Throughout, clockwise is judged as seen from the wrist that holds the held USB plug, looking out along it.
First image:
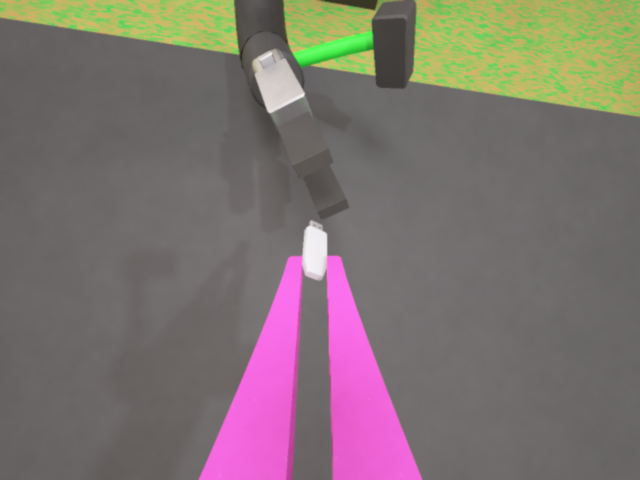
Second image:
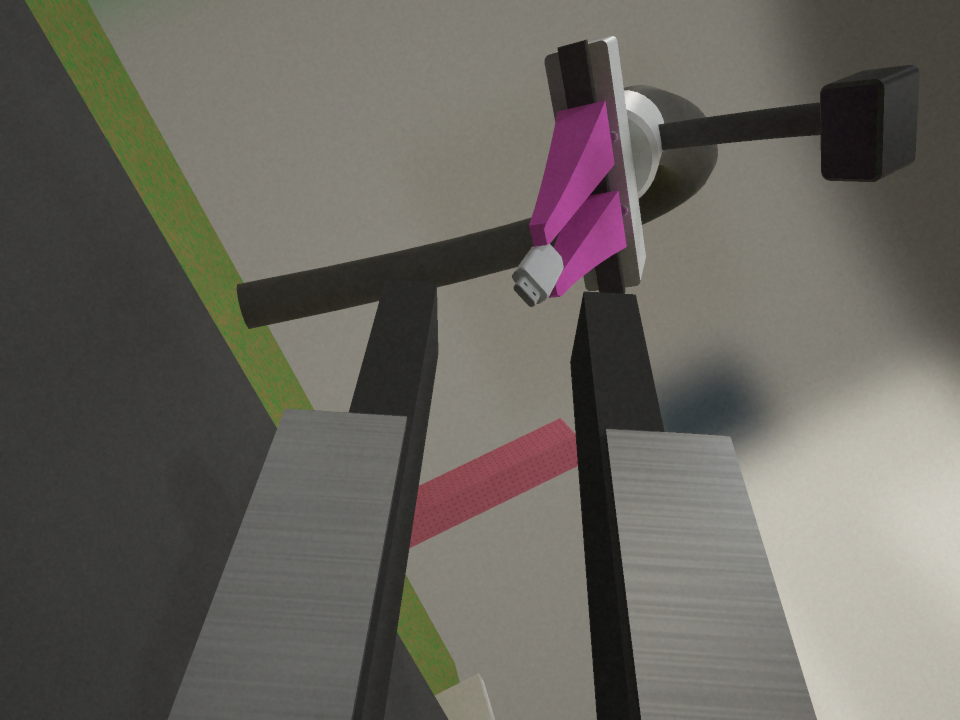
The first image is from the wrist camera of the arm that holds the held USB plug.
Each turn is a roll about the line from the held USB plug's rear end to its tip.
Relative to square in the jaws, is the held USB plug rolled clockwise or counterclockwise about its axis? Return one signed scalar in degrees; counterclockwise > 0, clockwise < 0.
-31
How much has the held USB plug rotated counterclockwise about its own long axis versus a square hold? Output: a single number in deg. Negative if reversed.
-31
